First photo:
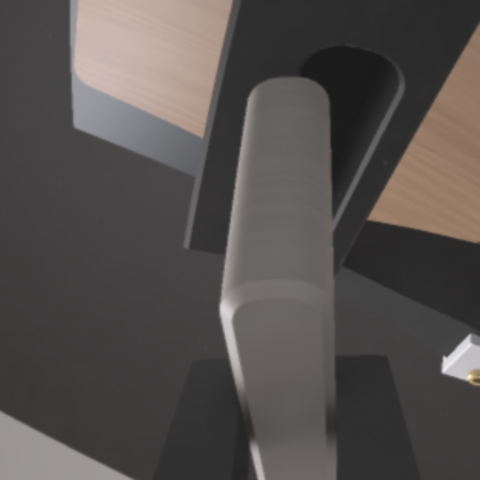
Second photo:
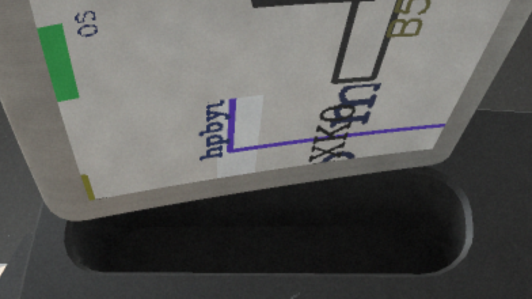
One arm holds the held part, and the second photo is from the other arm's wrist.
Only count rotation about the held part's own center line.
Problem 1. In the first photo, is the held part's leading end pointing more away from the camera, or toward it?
Away
